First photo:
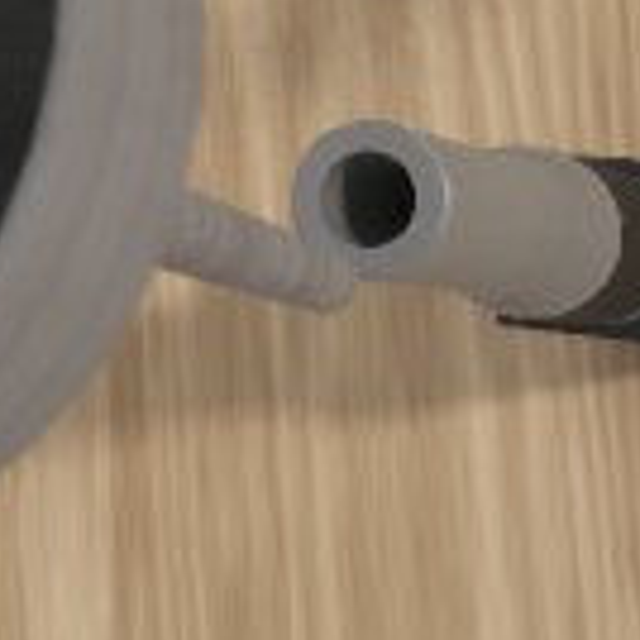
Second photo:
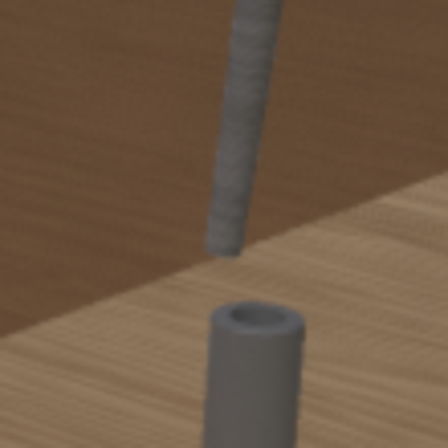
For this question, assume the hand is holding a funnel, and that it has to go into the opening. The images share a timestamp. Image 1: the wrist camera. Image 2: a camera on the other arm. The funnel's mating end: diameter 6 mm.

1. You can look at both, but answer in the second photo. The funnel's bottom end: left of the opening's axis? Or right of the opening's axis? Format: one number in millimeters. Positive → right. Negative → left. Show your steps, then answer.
Leading end at (223, 251), opening at (258, 316)
Gap along the axis ≈ 7.0 mm
Pushed straight in, it lands at (219, 303)
Its miss has a component of 39.0 px left
Scale that way ≈ 7.75 px/mm
Offset = 39.0 / 7.75 = 5.0 mm
So: -5.0
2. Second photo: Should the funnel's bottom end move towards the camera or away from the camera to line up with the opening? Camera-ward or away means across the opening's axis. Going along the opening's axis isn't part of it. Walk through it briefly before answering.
The second photo: leading end at (223, 251), opening at (258, 316)
The first photo: leading end at (324, 281), opening at (366, 199)
Let g be the gap along the axis, d the offset away from the second photo's camera, and s the offset to the right in the second photo
s ≈ -5.0 mm
In the second photo it looks 8.0 mm out along the axis: 0.95 g + 0.32 d = 8.0
In the first photo it looks 6.5 mm across the axis (down is positive): 0.75 d - 0.66 s = 6.5
Solving: g = 7.0 mm, d = 4.3 mm
So: towards
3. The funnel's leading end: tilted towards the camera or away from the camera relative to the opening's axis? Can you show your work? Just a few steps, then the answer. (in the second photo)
If it were straight, the funnel would be seen about 73° from end-on
It's seen about 70° from end-on
Its back end leans 73 - 70 = 3° towards the camera, so its leading end points away from the camera
So: away
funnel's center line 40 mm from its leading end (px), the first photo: (45, 182)
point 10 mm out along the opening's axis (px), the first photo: (313, 188)
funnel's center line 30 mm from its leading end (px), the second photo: (255, 26)
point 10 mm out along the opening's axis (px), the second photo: (263, 241)
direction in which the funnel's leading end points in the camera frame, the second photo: [-0.12, 0.92, 0.37]
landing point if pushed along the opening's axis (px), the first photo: (362, 285)
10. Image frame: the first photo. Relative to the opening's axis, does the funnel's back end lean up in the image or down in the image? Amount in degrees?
up, 5°
